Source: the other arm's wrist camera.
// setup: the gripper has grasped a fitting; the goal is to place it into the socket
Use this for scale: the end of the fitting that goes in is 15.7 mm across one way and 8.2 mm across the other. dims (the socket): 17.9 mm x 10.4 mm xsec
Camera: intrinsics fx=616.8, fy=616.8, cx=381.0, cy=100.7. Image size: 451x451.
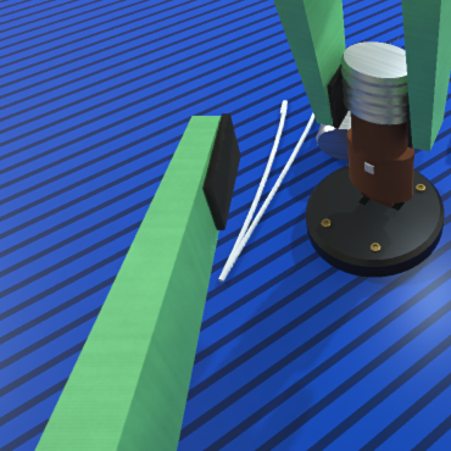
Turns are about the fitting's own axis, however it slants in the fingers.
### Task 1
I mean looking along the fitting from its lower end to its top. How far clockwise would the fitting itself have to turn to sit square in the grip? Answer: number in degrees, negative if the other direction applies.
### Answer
10

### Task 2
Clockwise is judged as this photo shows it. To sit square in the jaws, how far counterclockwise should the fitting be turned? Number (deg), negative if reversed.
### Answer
10
